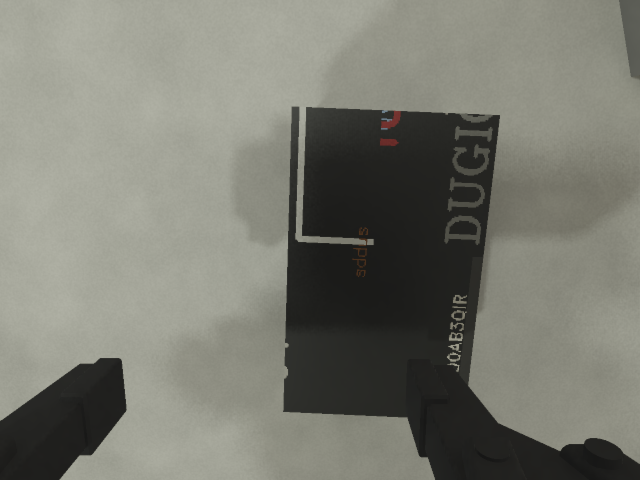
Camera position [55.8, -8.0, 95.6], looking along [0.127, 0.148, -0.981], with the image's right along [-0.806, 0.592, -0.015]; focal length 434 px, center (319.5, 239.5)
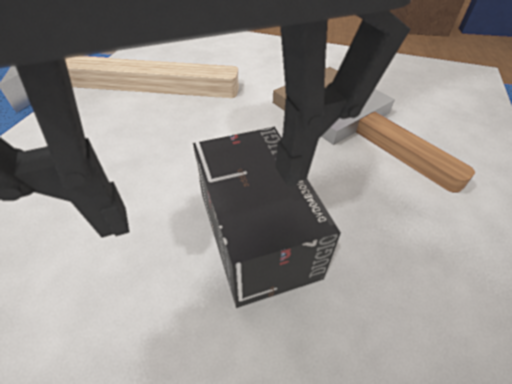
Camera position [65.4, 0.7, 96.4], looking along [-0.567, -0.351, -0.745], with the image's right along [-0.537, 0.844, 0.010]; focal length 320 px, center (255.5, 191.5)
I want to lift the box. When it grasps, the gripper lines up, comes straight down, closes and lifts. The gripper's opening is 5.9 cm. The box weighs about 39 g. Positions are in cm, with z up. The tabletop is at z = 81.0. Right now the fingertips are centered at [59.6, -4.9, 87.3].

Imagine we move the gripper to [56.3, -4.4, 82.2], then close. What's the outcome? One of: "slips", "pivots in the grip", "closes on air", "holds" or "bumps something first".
holds

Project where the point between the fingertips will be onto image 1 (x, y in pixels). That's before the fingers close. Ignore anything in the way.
[379, 256]
